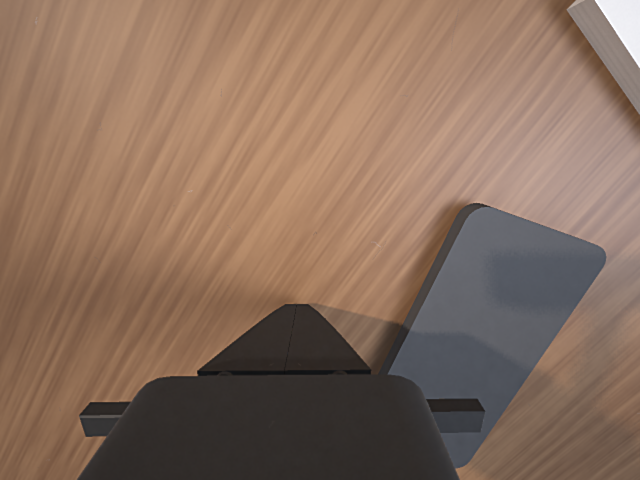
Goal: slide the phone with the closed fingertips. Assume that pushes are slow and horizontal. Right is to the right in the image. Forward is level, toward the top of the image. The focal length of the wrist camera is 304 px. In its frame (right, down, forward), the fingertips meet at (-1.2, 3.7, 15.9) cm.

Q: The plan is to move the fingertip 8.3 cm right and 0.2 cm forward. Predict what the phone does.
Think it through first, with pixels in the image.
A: The push goes from (296, 310) to (455, 305).
In the image, it goes mostly right.
The center of mass is at (464, 353).
The push's line passes above the center of mass.
Pushing right, above the center of mass, turns it clockwise.
Answer: It slides, and turns clockwise by about 20° (seen from above).

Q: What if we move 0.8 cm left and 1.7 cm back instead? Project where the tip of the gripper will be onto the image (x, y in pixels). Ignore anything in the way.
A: (283, 338)

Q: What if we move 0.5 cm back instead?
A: (296, 318)

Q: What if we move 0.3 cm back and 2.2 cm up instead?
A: (294, 341)
